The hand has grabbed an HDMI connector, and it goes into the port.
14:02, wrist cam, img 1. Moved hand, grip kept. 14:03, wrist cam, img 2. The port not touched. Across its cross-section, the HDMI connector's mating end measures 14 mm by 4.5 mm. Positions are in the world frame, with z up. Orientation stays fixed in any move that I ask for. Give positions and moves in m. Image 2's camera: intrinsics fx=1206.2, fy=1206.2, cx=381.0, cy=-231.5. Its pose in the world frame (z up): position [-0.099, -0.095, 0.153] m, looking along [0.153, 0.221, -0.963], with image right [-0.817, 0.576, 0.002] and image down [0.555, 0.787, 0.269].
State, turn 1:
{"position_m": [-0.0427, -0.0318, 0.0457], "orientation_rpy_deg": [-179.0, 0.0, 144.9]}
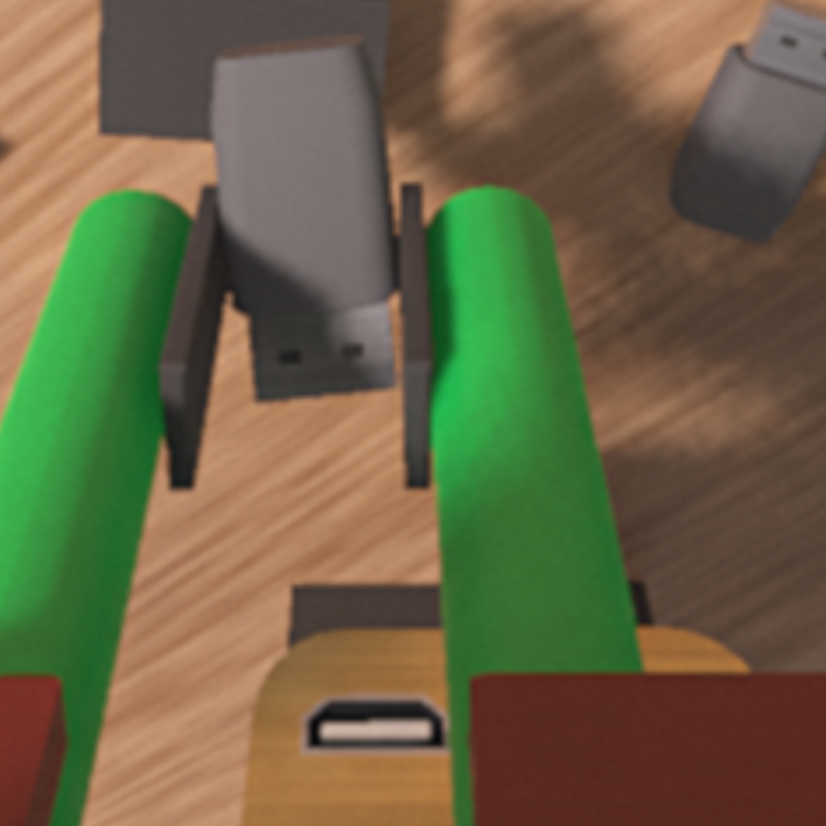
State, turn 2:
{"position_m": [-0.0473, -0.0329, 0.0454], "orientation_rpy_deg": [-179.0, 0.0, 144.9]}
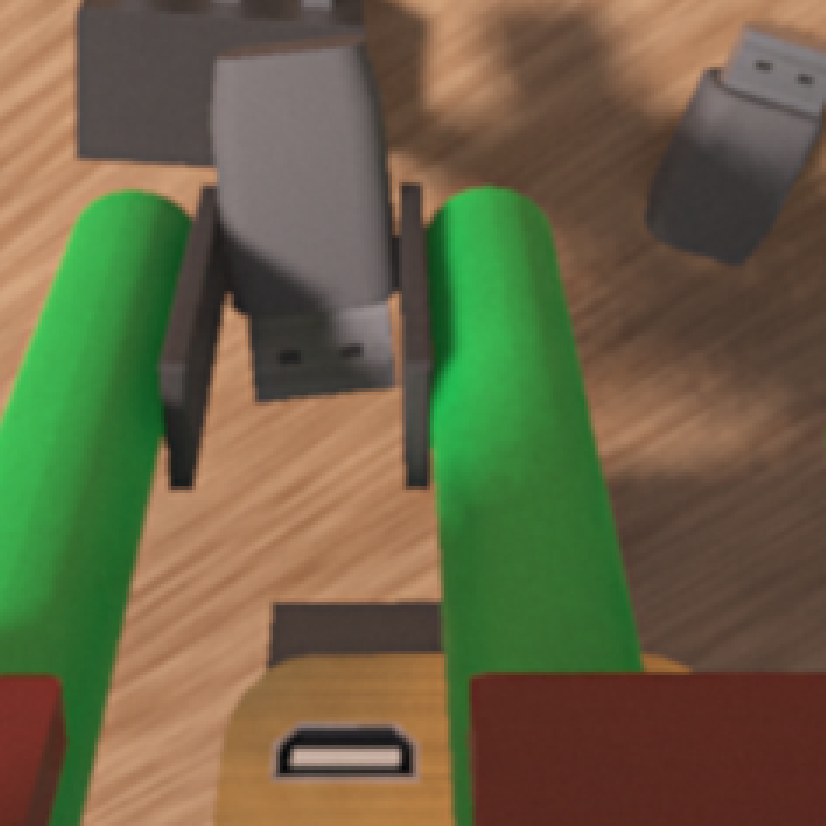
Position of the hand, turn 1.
[-0.0427, -0.0318, 0.0457]

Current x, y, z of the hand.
[-0.0473, -0.0329, 0.0454]

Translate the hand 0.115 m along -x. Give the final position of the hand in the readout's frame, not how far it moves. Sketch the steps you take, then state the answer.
Now at [-0.0473, -0.0329, 0.0454]
Move by [-0.1150, 0.0000, 0.0000]
x: -0.0473 - 0.1150 = -0.1623
y: -0.0329 + 0.0000 = -0.0329
z: 0.0454 + 0.0000 = 0.0454
Answer: [-0.1623, -0.0329, 0.0454]
